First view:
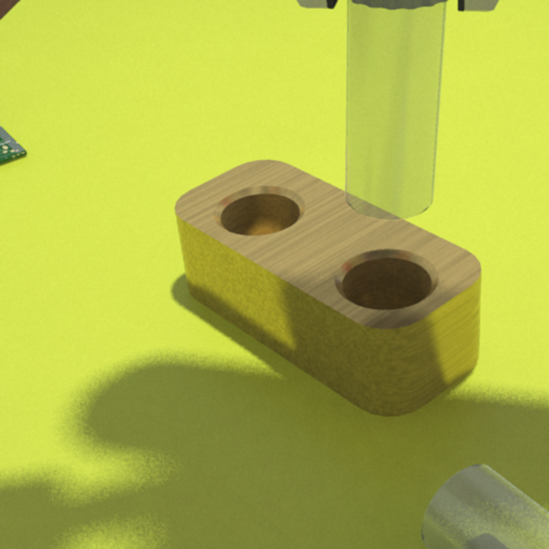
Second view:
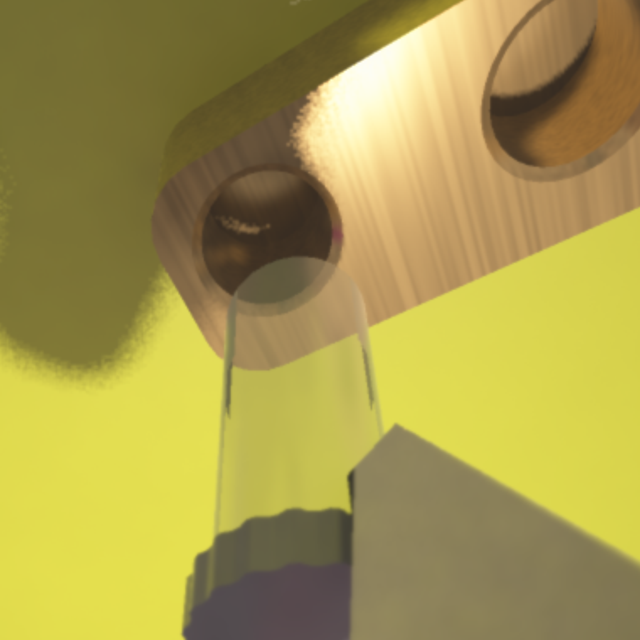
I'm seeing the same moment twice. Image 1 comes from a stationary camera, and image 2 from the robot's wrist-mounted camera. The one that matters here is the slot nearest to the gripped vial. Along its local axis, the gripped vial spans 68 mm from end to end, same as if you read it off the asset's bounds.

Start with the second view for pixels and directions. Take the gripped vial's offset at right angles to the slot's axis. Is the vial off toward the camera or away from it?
away
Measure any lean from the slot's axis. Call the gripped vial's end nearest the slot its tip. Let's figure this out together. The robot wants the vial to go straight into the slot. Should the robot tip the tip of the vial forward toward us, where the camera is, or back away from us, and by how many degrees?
Back away from us, 2.8 degrees.
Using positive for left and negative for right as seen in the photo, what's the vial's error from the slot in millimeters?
-3.8 mm
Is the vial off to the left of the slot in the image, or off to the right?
It's off to the right.
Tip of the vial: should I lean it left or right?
Left.
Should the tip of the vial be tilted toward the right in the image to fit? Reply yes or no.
no
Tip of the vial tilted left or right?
Right
